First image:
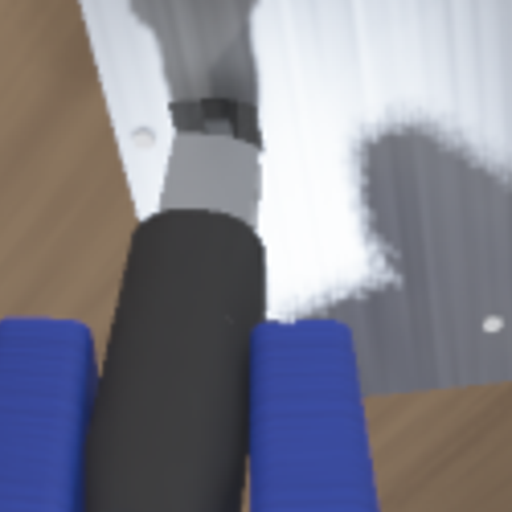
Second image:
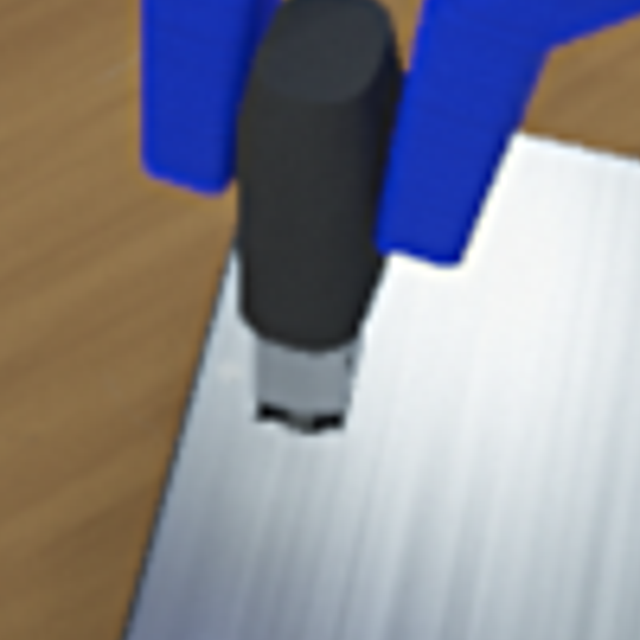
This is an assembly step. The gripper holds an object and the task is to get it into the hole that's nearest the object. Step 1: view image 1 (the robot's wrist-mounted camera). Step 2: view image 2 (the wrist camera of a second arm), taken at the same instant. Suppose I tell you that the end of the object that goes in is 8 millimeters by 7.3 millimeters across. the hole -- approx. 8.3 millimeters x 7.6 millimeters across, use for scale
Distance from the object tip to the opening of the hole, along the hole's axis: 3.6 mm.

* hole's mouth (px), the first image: x=218, y=133
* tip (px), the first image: x=219, y=167
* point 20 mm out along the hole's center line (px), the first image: x=211, y=307
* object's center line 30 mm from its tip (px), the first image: x=170, y=447
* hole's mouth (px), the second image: x=306, y=392
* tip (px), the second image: x=310, y=376
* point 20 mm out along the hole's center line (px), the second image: x=332, y=251
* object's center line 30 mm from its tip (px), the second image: x=320, y=132
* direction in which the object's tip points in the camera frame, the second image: [0.06, 0.67, 0.74]
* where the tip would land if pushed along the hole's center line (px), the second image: x=305, y=399
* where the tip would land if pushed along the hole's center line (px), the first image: x=220, y=138

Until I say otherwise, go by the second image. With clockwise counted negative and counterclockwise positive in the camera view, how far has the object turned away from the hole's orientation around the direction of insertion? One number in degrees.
-7°

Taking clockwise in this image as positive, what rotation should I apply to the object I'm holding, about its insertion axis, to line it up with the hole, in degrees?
-7°

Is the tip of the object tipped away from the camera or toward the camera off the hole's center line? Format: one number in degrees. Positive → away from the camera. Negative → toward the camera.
-2

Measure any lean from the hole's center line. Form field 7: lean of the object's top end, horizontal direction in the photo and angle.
Left, 5°

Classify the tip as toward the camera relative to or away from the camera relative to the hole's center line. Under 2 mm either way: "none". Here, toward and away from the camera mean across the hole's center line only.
none
